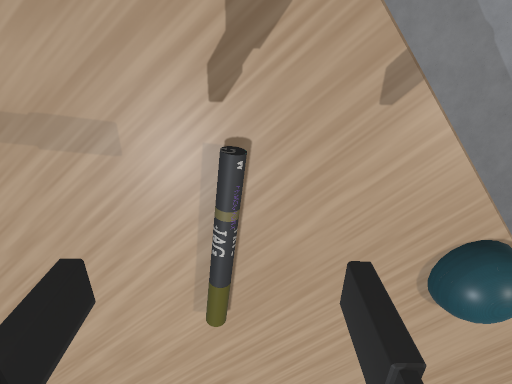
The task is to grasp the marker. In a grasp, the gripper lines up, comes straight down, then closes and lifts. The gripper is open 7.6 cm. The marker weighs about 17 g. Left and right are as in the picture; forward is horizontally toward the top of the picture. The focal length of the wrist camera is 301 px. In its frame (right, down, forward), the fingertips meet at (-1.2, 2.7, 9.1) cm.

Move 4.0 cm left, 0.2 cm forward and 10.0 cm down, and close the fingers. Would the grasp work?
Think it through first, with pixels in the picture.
Open fingertips: (104, 159) and (232, 161)
Their height above the table: 0.8 cm
Way in: a finger hits the marker at (232, 154).
Answer: No.
